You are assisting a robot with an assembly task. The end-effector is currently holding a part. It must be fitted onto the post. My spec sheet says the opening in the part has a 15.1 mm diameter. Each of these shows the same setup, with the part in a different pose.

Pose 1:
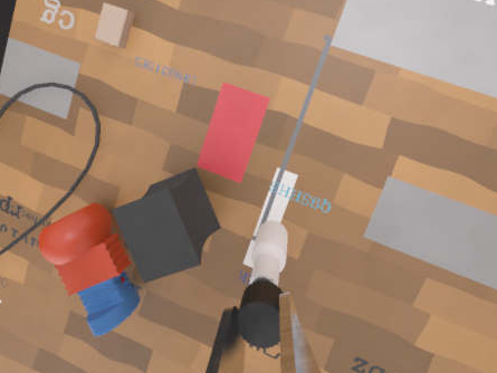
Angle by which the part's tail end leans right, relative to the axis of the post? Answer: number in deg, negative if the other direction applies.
0

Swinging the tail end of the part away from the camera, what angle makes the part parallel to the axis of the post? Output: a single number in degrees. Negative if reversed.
0

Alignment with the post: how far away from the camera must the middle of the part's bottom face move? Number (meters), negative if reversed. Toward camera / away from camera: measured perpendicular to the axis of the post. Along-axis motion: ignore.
0.0006

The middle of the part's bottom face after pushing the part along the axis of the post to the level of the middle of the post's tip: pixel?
(266, 288)

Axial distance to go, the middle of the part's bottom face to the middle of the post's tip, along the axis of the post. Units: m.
0.0076 m

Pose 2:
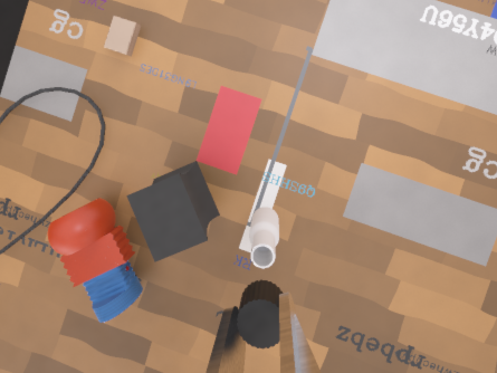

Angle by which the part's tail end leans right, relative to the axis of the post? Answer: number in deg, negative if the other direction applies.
-2

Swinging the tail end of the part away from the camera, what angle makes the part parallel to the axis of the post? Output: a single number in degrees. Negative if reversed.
1

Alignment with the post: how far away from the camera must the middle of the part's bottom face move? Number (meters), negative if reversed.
-0.0030

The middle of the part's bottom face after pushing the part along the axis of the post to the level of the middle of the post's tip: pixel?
(265, 262)

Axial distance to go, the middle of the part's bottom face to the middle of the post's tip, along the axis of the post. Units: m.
0.0292 m

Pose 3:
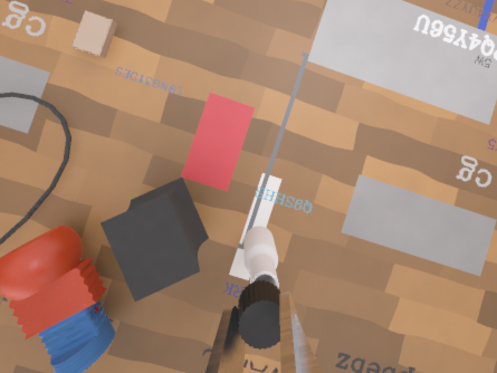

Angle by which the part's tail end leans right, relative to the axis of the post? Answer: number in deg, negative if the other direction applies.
1

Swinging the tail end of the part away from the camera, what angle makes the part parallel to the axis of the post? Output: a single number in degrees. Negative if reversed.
-3

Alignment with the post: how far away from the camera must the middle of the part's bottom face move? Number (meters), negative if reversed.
0.0009

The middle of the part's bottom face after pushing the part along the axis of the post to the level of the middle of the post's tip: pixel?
(258, 285)

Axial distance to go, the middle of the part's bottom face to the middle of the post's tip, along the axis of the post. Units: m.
0.0116 m

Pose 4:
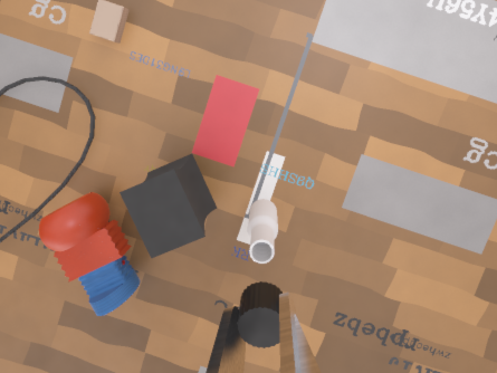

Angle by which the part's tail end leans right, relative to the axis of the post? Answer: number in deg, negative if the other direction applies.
0

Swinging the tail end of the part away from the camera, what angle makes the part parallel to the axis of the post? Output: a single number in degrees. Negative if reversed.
-7

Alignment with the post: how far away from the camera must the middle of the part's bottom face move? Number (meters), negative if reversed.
-0.0043

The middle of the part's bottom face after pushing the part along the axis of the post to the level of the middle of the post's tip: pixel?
(263, 259)

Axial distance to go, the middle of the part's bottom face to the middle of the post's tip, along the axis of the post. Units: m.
0.0272 m

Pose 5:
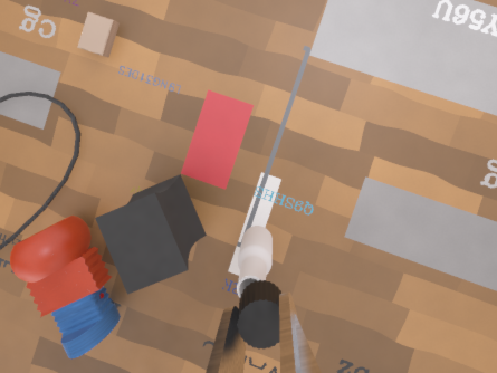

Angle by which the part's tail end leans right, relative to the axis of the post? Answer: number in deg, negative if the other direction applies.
4

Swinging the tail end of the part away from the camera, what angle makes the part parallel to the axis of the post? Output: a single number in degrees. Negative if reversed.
1

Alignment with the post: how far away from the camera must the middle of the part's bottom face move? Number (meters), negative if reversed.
0.0017

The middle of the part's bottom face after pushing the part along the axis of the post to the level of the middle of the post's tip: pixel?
(262, 287)

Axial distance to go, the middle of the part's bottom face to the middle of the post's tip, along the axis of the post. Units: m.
0.0090 m

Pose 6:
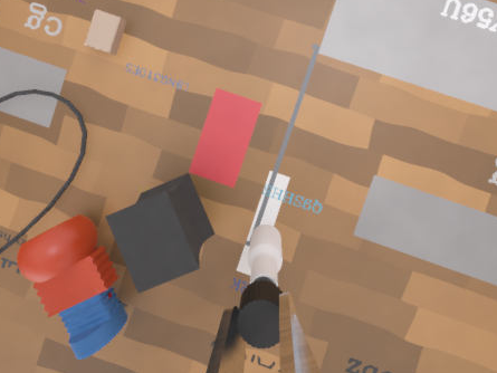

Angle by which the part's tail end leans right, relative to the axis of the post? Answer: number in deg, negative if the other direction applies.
0

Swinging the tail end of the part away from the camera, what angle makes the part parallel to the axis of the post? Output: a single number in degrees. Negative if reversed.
0

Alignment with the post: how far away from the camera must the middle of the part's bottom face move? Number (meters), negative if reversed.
0.0000

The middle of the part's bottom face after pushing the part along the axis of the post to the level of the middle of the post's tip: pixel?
(263, 288)

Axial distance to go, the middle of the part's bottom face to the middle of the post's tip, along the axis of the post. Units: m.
0.0086 m

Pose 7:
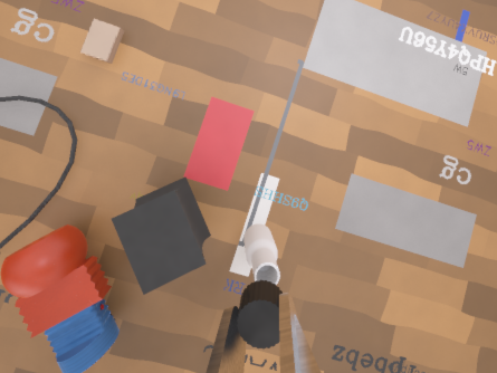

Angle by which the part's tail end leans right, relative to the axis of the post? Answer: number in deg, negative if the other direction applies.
-10

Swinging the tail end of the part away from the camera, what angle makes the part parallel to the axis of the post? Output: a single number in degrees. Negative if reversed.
-2

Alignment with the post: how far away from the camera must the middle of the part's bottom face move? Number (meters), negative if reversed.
0.0015

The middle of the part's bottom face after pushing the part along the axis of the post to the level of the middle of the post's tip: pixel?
(258, 275)

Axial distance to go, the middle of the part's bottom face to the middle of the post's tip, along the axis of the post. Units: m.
0.0198 m

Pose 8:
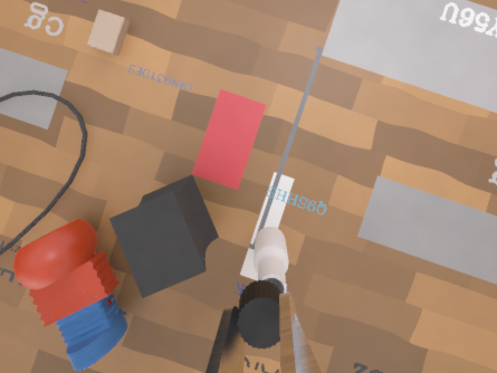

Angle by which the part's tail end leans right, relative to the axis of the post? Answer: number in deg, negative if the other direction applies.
3

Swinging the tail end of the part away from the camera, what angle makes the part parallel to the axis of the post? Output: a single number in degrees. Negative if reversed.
2

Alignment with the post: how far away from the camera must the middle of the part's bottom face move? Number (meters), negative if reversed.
-0.0010

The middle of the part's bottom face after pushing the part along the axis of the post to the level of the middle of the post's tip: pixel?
(261, 292)

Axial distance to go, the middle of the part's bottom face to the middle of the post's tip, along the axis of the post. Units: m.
0.0067 m
